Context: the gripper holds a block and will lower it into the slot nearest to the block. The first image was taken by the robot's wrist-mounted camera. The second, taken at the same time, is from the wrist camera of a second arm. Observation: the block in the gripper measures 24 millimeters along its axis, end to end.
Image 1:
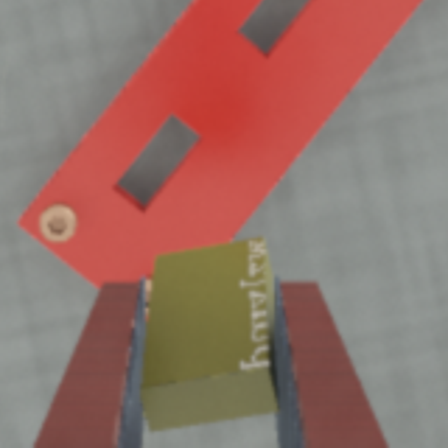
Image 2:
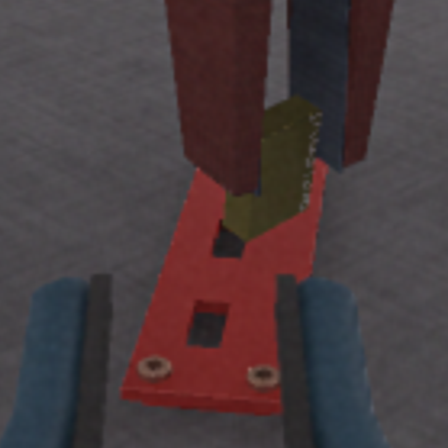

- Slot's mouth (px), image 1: (157, 163)
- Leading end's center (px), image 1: (214, 264)
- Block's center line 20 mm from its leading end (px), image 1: (209, 375)
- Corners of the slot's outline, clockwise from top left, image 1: (171, 112), (203, 138), (143, 213), (111, 188)
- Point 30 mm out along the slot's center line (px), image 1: (145, 249)
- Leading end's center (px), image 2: (265, 217)
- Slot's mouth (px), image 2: (207, 323)
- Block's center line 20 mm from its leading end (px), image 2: (275, 133)
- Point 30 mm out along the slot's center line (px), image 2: (207, 192)
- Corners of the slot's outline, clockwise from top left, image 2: (195, 299), (231, 302), (219, 348), (182, 345)
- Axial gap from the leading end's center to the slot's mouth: 24 mm
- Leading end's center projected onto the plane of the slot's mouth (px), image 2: (262, 322)
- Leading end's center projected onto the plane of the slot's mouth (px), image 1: (213, 192)
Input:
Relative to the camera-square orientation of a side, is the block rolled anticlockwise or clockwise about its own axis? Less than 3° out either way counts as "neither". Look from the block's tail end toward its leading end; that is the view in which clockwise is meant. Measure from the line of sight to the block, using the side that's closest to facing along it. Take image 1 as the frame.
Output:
Anticlockwise
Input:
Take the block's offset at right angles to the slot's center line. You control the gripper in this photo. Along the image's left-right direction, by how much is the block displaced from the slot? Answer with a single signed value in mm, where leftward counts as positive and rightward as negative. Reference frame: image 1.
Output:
-10 mm
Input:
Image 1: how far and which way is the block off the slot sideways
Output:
10 mm right
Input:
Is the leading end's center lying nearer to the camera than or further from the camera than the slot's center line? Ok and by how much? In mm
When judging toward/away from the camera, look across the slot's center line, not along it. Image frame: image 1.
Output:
Further, 5 mm
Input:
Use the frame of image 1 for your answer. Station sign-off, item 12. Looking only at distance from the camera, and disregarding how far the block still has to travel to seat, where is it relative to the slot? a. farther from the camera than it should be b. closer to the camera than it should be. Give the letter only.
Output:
a
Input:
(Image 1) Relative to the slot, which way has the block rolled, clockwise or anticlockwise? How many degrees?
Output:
Clockwise, 39°
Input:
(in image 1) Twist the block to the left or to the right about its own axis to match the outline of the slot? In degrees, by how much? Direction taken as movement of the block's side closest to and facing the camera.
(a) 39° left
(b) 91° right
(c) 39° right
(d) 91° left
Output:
a
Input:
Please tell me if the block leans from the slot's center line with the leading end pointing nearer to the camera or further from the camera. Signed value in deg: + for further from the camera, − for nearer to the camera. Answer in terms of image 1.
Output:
-11
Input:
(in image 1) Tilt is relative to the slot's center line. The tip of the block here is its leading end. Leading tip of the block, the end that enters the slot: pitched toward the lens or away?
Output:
Toward the lens
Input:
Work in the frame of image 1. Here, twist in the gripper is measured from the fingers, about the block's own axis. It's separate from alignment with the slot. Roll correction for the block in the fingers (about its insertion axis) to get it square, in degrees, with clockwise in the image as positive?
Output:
13°
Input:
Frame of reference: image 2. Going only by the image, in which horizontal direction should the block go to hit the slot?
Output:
Leftward
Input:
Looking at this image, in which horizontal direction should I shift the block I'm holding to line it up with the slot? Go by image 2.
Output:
To the left.
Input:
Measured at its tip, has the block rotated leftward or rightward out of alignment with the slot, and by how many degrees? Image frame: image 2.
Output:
Leftward, 4°
